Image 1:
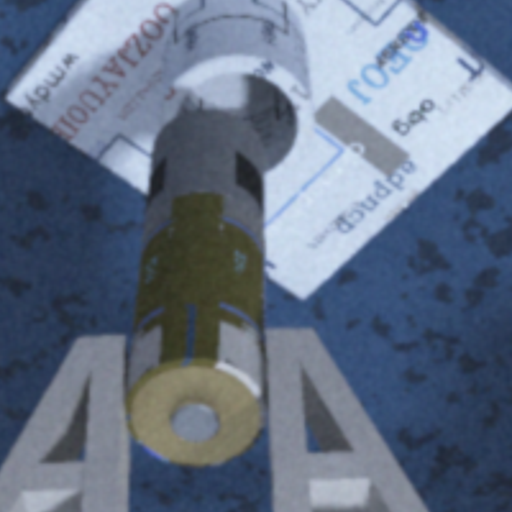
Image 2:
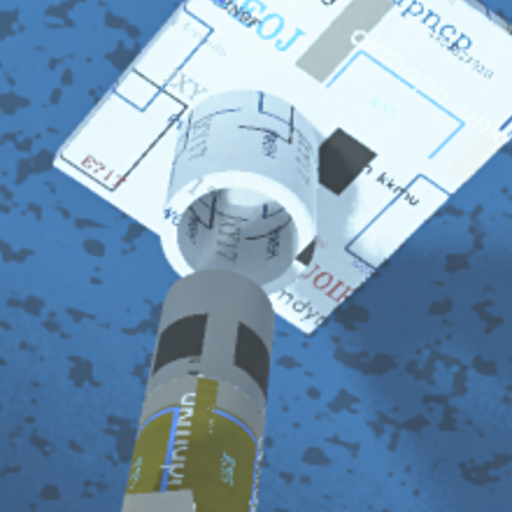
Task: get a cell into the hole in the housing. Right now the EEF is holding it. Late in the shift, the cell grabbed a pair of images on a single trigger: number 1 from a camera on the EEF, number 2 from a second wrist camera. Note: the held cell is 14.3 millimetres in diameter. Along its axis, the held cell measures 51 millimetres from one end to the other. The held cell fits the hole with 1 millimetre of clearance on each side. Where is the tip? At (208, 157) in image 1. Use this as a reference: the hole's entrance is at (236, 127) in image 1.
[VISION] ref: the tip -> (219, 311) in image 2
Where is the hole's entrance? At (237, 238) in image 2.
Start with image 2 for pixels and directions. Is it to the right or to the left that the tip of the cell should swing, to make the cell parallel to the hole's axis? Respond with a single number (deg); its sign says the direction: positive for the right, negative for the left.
-1

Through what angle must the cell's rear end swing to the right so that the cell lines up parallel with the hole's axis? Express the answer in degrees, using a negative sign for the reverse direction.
1

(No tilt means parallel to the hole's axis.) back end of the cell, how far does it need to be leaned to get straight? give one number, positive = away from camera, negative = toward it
-2°

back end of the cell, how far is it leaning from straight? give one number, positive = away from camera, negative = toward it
+2°

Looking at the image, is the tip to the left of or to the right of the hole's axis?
left

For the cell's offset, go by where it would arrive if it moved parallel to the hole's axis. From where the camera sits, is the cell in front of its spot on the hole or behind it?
behind

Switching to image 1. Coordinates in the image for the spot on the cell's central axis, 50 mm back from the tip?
(195, 416)

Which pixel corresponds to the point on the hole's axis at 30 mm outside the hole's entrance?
(240, 261)

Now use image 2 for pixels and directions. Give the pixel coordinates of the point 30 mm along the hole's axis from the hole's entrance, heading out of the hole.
(220, 397)

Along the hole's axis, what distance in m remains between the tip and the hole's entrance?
0.010 m

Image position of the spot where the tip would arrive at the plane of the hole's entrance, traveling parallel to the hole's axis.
(225, 261)

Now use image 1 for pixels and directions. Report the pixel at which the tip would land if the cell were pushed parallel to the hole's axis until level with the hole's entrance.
(208, 115)
